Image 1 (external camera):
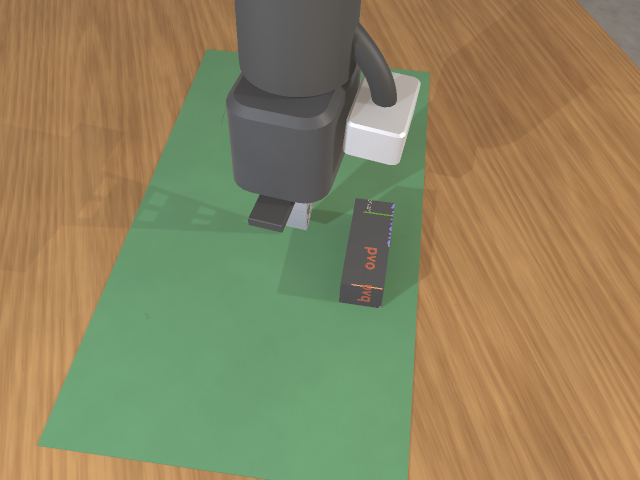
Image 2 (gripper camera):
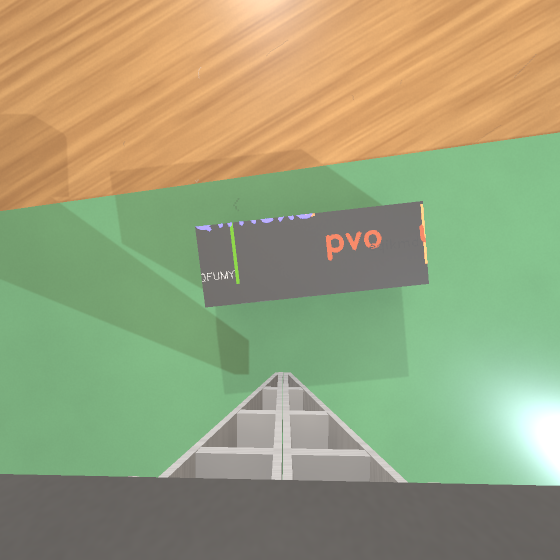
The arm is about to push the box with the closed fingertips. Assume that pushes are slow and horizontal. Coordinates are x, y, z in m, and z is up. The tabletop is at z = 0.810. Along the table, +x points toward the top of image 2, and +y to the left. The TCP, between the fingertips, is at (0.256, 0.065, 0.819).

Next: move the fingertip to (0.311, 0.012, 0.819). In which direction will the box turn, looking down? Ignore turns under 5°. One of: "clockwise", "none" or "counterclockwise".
counterclockwise
